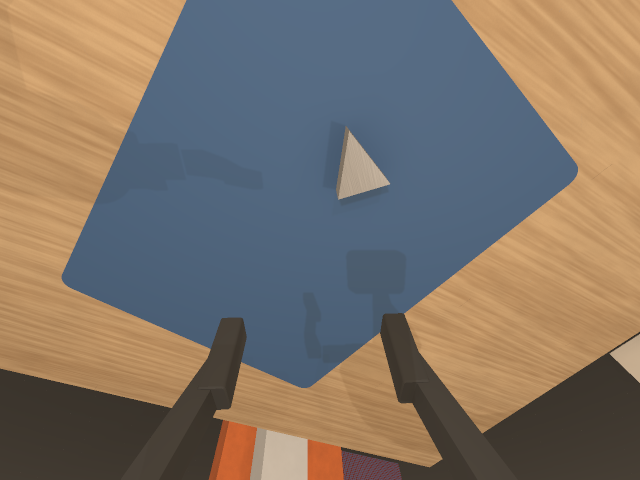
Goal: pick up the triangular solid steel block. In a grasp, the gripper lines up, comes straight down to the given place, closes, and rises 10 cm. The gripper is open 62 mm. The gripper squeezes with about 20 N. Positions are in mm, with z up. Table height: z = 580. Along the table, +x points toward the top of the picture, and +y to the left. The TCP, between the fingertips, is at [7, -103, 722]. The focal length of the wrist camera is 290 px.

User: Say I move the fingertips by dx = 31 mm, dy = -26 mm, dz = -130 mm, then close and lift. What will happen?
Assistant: A finger hits the triangular solid steel block on the way in.

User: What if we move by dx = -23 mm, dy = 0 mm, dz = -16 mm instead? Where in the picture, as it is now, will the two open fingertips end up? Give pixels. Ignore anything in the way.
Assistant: [256, 334] and [370, 331]

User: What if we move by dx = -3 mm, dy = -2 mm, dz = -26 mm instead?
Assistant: [259, 294] and [374, 292]
